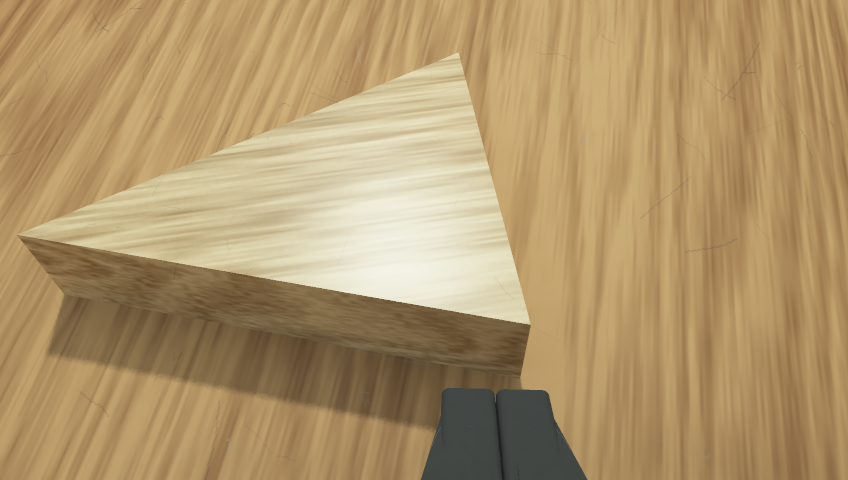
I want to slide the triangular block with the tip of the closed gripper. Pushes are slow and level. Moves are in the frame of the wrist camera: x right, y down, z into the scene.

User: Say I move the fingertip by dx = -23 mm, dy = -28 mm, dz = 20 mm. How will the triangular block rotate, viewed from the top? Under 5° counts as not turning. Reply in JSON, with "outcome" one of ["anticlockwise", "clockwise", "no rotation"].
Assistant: {"outcome": "anticlockwise"}

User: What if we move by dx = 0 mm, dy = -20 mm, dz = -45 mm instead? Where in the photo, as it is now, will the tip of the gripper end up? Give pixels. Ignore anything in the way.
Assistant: (537, 347)

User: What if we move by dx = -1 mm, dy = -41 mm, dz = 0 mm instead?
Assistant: (488, 167)
